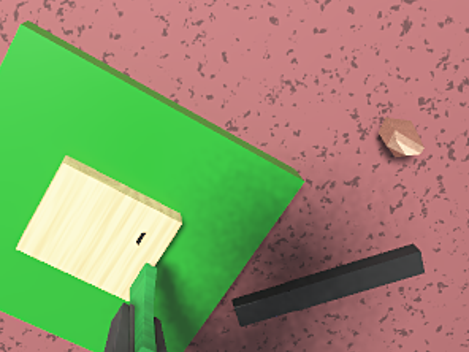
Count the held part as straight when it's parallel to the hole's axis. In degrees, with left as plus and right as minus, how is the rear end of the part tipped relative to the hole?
+2.3°

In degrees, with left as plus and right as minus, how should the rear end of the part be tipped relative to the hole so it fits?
-2.3°

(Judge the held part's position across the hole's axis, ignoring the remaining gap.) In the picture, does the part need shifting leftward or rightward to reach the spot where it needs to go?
It needs shifting leftward.

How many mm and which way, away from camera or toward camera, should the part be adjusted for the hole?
3.3 mm toward the camera.
